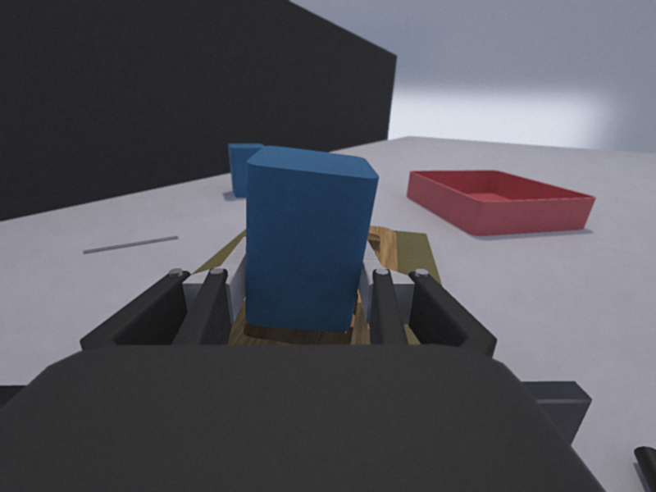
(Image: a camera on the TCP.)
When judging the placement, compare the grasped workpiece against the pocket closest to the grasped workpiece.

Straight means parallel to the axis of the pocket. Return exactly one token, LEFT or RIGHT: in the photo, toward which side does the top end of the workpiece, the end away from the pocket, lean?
RIGHT

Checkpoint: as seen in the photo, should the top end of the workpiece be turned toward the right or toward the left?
left

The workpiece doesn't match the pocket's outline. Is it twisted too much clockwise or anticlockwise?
anticlockwise

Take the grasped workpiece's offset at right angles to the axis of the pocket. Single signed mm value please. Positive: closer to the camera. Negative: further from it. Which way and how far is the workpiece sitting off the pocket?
-5

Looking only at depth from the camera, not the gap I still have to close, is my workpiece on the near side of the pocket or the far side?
It's on the far side.

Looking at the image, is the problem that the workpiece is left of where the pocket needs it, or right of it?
It's left of it.

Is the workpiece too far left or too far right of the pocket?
left

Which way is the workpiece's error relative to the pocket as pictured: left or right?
Left
